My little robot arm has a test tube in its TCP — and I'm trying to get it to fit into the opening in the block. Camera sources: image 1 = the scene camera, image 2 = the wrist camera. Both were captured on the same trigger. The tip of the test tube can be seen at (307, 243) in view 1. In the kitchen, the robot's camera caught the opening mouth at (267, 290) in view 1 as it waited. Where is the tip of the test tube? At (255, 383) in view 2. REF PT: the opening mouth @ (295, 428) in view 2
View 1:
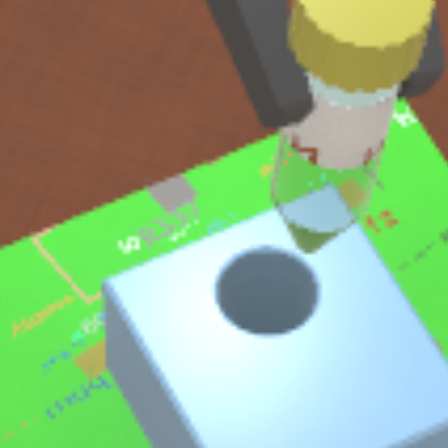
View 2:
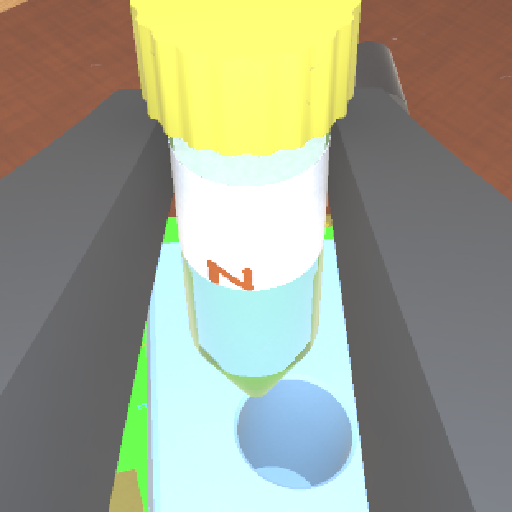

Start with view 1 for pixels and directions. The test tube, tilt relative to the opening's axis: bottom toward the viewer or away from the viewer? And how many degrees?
3 degrees toward
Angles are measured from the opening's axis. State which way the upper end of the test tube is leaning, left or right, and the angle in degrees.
Right, 6 degrees
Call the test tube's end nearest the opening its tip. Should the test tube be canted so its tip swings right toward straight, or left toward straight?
Right
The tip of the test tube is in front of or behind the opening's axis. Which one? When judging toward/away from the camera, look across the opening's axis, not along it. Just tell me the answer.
behind
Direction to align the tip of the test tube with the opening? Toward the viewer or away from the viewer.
toward
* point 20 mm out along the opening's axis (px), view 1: (269, 235)
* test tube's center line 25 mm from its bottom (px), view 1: (325, 167)
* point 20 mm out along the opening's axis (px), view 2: (311, 363)
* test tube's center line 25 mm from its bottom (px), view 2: (253, 288)
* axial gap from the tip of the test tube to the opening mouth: 13.1 mm
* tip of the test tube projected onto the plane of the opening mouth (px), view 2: (248, 425)
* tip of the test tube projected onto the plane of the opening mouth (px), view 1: (305, 279)
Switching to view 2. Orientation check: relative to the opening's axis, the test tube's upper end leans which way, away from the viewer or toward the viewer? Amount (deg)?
1 degree toward
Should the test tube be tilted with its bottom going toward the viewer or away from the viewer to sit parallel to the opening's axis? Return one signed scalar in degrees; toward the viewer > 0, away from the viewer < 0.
1
